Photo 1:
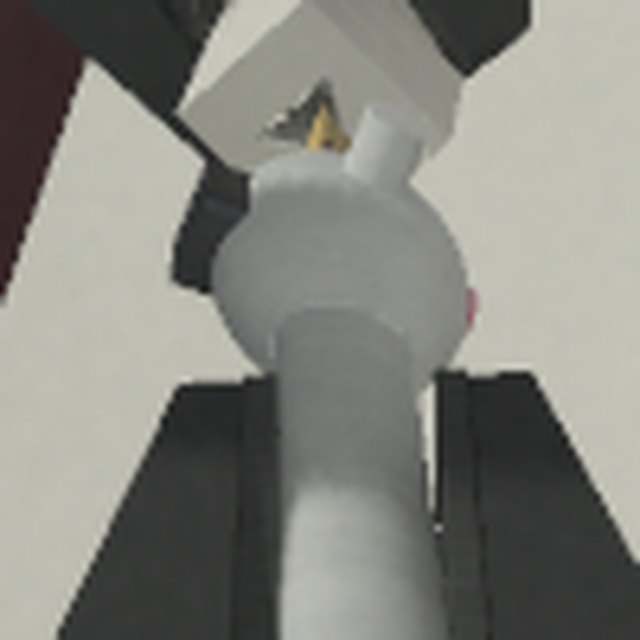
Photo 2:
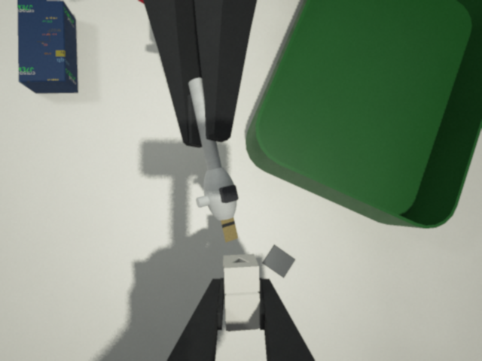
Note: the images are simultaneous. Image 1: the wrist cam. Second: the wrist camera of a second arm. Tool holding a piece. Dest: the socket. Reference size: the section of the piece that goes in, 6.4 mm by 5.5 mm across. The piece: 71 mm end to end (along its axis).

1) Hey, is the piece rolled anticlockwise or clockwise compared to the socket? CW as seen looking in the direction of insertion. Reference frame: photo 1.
Anticlockwise
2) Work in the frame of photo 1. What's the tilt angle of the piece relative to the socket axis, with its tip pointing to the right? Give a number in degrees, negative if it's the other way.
-8
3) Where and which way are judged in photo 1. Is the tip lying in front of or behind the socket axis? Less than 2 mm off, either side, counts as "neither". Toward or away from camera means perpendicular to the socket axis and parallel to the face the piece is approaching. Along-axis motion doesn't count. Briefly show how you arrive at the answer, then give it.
Photo 1: tip at (329, 150), socket at (313, 127)
Photo 2: tip at (230, 240), socket at (240, 260)
Let g be the gap along the axis, d the offset away from photo 1's camera, and s the offset to the right in photo 1
s ≈ 1.7 mm
In photo 1 it looks 1.2 mm out along the axis: 0.47 g + 0.88 d - 0.01 s = 1.2
In photo 2 it looks 9.0 mm out along the axis: 0.94 g + 0.19 d + 0.29 s = 9.0
Solving: g = 9.8 mm, d = -3.9 mm
Answer: In front
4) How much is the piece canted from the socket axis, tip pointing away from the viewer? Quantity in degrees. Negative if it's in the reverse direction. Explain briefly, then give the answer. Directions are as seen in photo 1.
Tip at (329, 150)
50 mm back along its center line: (356, 507)
If it were straight, that would be at (203, 580)
The difference has a component of 106.1 px toward the viewer
At about 15.98 px/mm, that's 106.1 / 15.98 = 6.6 mm
Its tail end leans asin(6.6 / 50) = 8° that way, so its tip points away from the viewer
Answer: +8
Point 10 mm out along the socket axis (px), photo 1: (294, 189)
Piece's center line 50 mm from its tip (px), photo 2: (206, 129)
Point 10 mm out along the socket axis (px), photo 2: (239, 238)
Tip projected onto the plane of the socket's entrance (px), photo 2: (230, 261)
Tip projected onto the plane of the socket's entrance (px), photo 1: (346, 91)
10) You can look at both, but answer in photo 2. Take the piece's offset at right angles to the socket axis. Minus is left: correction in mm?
4.1 mm
